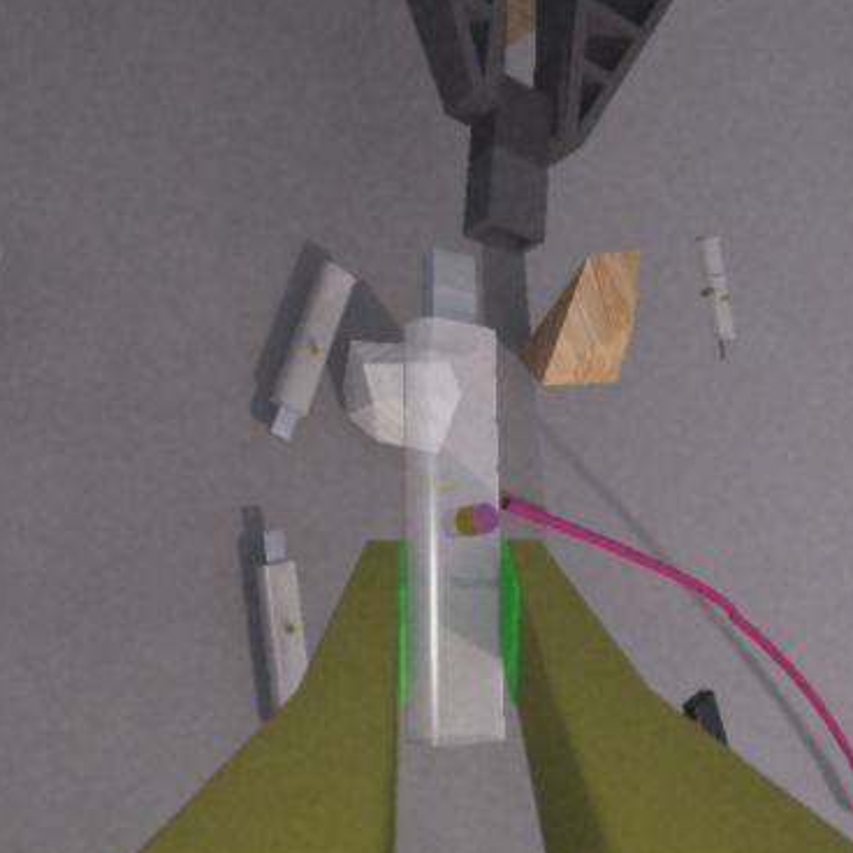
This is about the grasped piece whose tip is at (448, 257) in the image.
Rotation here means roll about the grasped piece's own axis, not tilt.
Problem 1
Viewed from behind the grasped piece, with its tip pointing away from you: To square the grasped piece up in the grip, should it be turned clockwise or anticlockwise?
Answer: Anticlockwise

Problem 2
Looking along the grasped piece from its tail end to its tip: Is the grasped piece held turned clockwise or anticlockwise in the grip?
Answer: Clockwise

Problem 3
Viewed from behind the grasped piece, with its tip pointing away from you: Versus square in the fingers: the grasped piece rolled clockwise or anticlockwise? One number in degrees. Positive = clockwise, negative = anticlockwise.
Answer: 31
